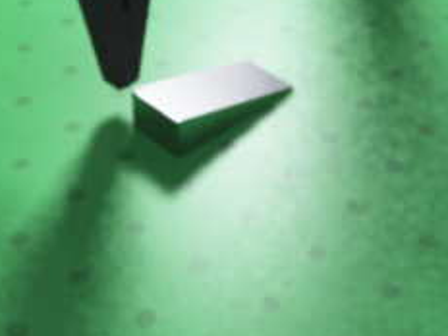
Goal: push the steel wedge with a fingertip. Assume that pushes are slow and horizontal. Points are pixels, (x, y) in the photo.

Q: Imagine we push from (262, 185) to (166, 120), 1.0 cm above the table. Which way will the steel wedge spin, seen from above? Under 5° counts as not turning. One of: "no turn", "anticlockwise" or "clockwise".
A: clockwise

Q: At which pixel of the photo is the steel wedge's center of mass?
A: (201, 104)
